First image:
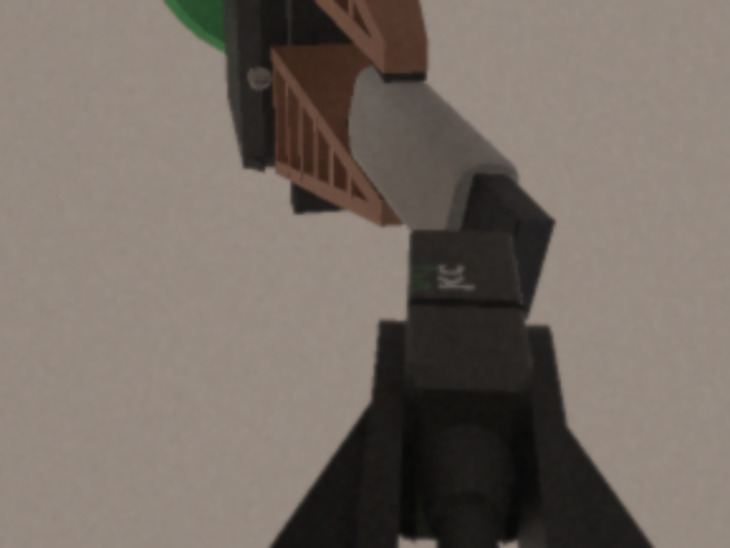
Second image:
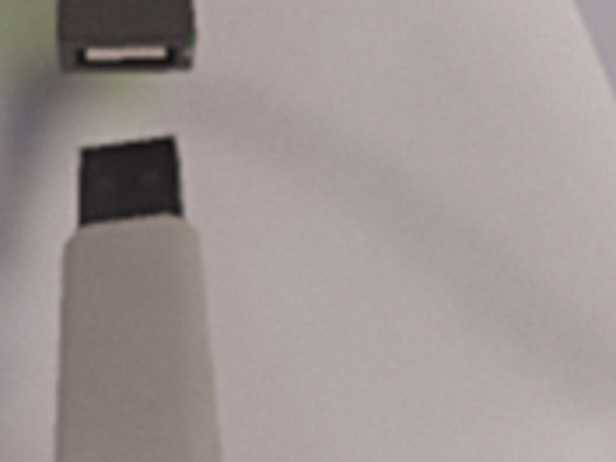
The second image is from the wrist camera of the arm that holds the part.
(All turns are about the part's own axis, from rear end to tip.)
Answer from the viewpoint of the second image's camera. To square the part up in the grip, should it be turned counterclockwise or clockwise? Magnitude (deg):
Clockwise, 11 deg

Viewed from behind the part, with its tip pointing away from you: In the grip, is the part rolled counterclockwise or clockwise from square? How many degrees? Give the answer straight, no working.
Counterclockwise, 11 deg
